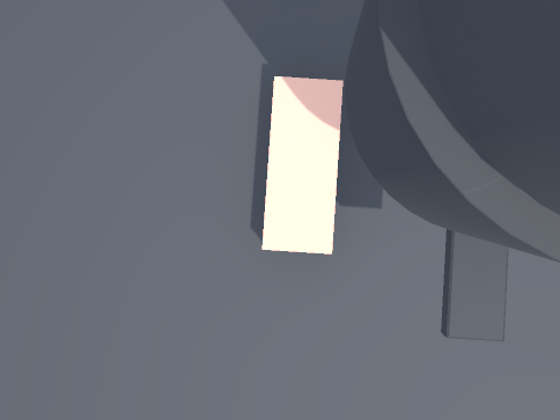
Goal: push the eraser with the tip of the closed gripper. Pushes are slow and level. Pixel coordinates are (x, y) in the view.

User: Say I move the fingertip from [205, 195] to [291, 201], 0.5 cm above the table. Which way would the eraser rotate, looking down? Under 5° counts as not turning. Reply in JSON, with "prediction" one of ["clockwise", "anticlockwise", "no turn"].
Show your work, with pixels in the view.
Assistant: In the view, it goes mostly right.
The center of mass is at [303, 165].
The push's line passes below the center of mass.
Pushing right, below the center of mass, turns it counterclockwise.
Answer: {"prediction": "anticlockwise"}
